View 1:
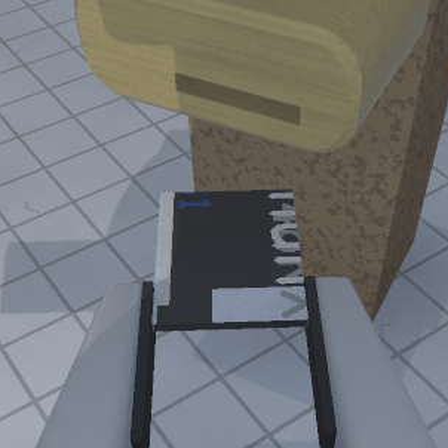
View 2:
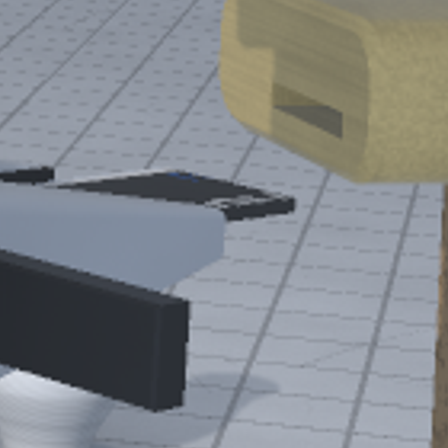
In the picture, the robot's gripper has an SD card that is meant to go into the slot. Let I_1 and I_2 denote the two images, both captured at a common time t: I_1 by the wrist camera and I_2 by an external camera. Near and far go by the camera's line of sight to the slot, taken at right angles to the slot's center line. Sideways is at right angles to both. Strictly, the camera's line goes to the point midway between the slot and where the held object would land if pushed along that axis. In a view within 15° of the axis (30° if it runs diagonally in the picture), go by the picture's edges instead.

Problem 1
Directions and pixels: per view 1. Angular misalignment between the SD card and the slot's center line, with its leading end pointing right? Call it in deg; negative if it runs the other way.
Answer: -23

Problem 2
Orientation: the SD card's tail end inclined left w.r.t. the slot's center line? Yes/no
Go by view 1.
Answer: no

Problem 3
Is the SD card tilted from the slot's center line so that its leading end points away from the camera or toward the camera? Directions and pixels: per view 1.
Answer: away

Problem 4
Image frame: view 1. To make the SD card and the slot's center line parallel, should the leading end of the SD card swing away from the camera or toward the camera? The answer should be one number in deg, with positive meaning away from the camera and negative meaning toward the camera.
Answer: -18

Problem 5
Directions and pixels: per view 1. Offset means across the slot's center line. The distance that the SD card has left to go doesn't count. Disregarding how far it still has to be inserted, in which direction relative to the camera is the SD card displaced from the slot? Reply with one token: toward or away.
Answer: away
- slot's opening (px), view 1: (236,98)
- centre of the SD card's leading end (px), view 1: (226,194)
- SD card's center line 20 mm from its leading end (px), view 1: (228,271)
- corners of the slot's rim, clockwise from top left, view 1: (174,72), (300,107), (299,126), (176,90)
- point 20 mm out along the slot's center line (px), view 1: (181,159)
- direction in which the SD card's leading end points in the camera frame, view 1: [-0.05, -0.78, 0.63]
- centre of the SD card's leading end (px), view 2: (229,189)
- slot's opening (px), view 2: (305,109)
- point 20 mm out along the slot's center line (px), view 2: (177,110)
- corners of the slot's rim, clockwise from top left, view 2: (271,80), (343,112), (341,139), (270,105)
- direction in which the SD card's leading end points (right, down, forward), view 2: [0.76, 0.01, 0.65]
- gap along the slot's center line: 13.3 mm
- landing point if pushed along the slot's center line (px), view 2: (315,188)
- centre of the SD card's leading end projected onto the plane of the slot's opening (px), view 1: (258,154)

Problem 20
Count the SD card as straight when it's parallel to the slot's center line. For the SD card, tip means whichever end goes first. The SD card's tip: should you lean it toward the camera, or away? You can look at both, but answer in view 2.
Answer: toward
